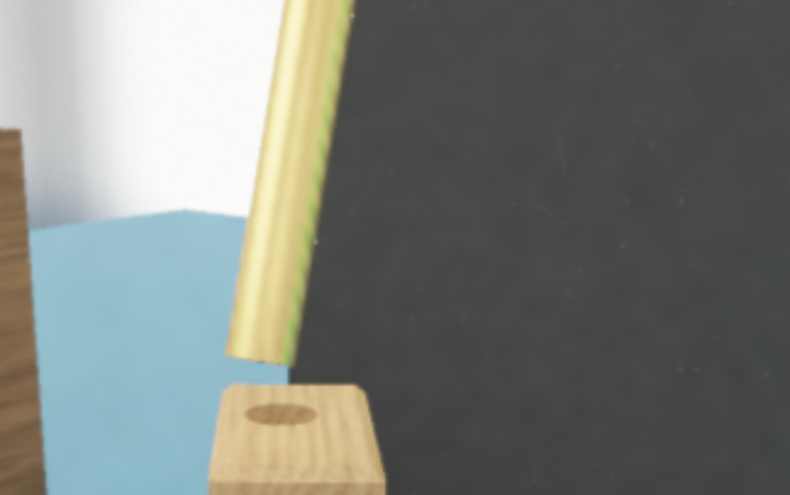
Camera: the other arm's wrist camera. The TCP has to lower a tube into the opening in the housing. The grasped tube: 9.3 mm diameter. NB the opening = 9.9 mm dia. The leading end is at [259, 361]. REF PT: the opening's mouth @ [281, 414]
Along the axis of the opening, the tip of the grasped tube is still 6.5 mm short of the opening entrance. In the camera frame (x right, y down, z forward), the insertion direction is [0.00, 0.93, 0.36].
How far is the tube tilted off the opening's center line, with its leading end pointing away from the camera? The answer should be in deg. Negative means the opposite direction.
-17
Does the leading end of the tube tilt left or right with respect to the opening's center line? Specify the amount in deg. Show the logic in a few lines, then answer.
Leading end at [259, 361]
30 mm back along its center line: [297, 133]
If it were straight, that would be at [259, 125]
The difference has a component of 37.9 px right
At about 7.86 px/mm, that's 37.9 / 7.86 = 4.8 mm
Its tail end leans asin(4.8 / 30) = 9° that way, so its leading end points left
Answer: Left, 9°
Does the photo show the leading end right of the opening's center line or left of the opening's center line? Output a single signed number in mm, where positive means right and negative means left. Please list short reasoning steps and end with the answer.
Leading end at [259, 361], opening at [281, 414]
Gap along the axis ≈ 6.5 mm
Pushed straight in, it lands at [259, 408]
Its miss has a component of 21.6 px left
Scale that way ≈ 7.47 px/mm
Offset = 21.6 / 7.47 = 2.9 mm
Answer: -2.9
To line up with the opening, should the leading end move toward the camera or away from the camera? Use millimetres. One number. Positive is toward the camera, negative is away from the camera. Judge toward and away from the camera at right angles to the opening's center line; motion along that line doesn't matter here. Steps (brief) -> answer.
Leading end at [259, 361], opening at [281, 414]
Gap along the axis ≈ 6.5 mm
Pushed straight in, it lands at [259, 408]
Its miss has a component of 5.7 px away from the camera
Scale that way ≈ 2.25 px/mm
Offset = 5.7 / 2.25 = 2.5 mm
Answer: 2.5
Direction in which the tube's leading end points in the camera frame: [-0.16, 0.98, 0.08]
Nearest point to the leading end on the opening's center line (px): [281, 366]
